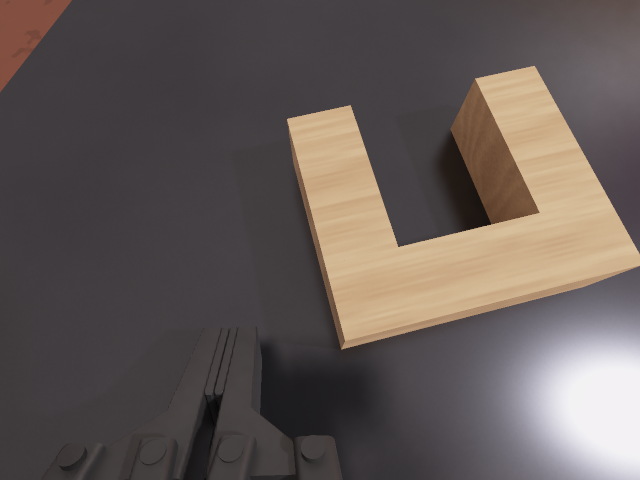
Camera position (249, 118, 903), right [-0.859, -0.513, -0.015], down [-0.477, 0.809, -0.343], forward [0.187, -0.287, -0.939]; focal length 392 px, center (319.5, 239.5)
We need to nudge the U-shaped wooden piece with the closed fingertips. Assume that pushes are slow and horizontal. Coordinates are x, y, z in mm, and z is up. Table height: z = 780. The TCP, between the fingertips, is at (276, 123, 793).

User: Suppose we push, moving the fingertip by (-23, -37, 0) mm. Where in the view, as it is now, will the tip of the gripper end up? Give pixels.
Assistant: (372, 271)

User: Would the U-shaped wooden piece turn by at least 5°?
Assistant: No

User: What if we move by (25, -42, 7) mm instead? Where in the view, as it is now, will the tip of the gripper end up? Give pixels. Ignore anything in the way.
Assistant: (240, 173)
